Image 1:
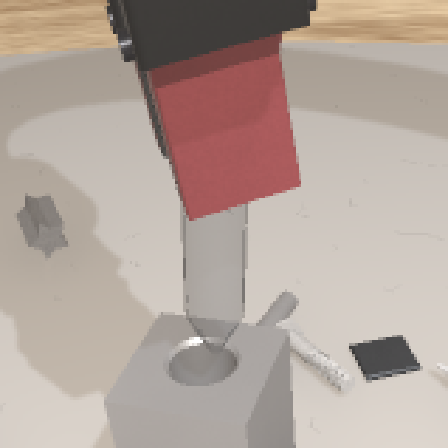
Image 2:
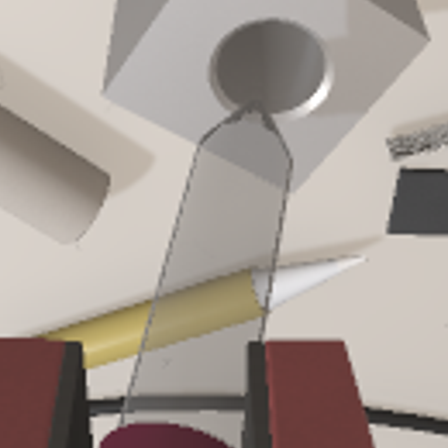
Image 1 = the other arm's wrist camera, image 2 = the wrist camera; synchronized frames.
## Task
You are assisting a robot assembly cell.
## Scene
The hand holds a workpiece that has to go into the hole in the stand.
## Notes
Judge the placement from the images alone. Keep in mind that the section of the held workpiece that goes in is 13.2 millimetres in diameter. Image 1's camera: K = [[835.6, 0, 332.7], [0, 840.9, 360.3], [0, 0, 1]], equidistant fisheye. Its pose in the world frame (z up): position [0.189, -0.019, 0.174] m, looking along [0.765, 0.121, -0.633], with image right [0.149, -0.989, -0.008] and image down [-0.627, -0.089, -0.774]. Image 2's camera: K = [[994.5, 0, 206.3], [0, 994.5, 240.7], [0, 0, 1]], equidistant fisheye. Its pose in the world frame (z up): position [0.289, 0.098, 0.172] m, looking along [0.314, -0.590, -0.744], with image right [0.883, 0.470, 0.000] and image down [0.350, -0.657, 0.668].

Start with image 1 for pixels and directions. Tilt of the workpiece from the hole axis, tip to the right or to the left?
left

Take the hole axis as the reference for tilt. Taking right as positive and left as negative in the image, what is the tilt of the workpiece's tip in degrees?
-4°

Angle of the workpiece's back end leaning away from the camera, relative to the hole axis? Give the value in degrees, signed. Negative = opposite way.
-9

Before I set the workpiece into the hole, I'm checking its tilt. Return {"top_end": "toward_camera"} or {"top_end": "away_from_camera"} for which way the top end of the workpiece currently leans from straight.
{"top_end": "toward_camera"}

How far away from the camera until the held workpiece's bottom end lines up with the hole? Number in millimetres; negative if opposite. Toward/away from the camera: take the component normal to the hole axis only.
1.9

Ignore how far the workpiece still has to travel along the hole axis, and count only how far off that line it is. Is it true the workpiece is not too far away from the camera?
Yes
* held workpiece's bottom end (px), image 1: (215, 347)
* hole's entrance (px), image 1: (202, 360)
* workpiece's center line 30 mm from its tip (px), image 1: (214, 247)
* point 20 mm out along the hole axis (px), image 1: (192, 290)
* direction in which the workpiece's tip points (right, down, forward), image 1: [-0.09, 0.67, 0.74]
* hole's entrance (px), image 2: (271, 72)
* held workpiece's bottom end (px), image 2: (255, 109)
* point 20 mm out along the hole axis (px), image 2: (279, 155)
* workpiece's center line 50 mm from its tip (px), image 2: (192, 388)
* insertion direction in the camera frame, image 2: [0.00, -0.67, 0.74]
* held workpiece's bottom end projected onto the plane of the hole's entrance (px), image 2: (254, 90)
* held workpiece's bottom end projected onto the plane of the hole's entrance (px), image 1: (217, 363)
